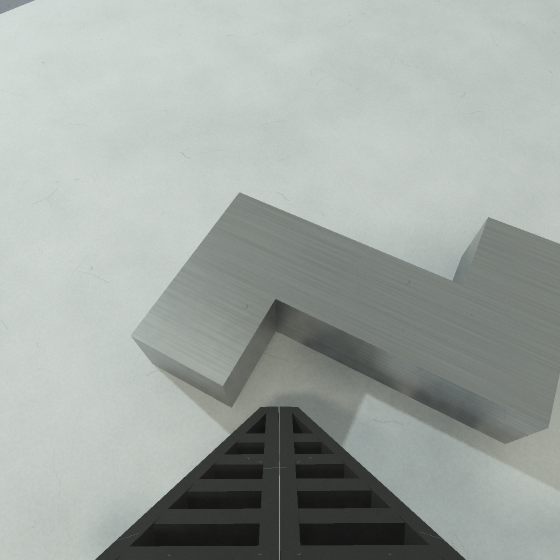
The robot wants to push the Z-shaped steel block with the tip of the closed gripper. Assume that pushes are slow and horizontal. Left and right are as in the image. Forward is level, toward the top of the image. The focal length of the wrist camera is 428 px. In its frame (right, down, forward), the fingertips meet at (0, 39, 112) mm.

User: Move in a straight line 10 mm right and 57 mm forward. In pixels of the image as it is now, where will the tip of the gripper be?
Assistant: (311, 246)

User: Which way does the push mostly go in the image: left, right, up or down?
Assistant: up

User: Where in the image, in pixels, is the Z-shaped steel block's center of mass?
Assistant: (363, 309)

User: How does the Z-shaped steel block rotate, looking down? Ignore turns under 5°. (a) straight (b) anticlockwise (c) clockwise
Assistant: c
